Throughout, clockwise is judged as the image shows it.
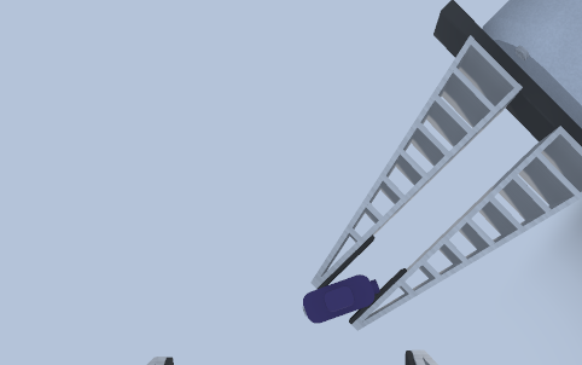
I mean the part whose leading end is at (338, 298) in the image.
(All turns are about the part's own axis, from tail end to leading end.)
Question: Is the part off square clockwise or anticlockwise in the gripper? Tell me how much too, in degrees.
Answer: 24° clockwise
